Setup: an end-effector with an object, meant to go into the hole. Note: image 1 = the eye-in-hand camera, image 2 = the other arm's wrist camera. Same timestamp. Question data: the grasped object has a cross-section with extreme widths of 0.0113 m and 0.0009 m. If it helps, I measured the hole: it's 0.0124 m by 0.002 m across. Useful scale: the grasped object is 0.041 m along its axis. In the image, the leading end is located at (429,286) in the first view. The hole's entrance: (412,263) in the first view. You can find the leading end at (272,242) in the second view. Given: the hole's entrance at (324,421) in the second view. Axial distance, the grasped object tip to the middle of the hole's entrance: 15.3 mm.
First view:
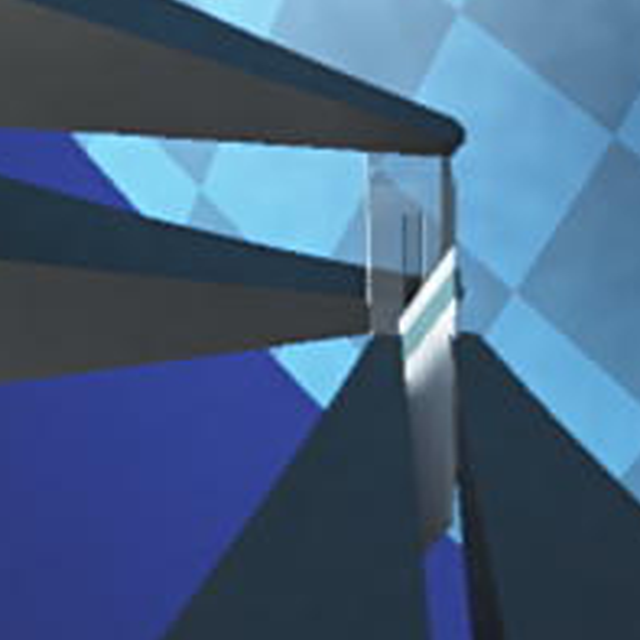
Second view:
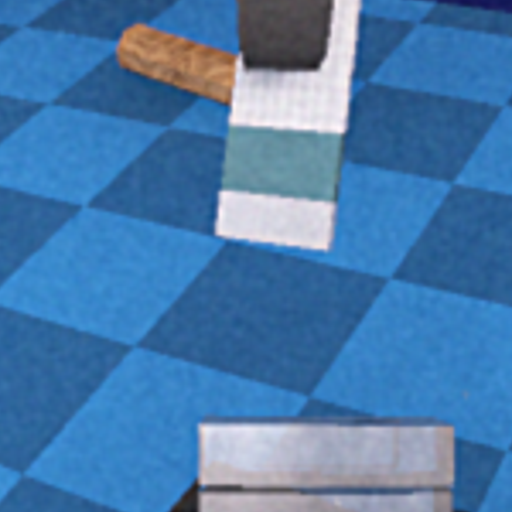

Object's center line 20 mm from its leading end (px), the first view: (423,400)
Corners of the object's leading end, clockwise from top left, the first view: (454,246), (461,249), (406,324), (399,321)
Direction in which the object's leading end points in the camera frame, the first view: [0.07, -0.36, 0.93]
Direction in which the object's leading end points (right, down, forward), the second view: [-0.12, 0.99, -0.01]
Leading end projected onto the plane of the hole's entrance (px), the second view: (270,419)
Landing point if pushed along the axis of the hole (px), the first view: (420,228)

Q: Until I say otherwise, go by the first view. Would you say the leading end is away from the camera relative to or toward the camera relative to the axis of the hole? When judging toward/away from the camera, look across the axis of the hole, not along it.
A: Toward

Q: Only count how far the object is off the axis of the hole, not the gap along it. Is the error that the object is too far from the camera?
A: No

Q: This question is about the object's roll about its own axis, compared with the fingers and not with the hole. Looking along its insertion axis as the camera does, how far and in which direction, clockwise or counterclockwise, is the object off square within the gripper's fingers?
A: It's 30° clockwise off square in the fingers.

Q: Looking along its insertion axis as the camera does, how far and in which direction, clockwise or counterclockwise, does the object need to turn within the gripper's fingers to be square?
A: It needs to turn 30° counterclockwise in the fingers.

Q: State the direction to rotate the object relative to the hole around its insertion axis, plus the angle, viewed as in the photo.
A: counterclockwise, 31°

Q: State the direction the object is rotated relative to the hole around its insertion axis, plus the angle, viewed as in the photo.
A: clockwise, 31°

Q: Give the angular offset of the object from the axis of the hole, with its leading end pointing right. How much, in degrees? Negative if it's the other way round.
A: 6

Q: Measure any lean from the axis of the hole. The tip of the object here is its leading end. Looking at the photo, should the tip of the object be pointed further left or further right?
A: It should be pointed further left.

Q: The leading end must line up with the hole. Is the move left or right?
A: Left

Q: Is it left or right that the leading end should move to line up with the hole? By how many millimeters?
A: 1.6 mm left

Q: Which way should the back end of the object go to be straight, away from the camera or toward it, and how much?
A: Toward the camera, 5 degrees.

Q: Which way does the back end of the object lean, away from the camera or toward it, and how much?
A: Away from the camera, 5 degrees.

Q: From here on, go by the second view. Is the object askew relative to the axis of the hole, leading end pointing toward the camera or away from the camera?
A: Away

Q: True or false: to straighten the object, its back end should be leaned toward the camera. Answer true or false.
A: false

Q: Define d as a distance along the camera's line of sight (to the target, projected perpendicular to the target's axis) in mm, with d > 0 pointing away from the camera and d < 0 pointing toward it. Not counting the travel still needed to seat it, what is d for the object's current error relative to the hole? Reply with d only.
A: 0.8
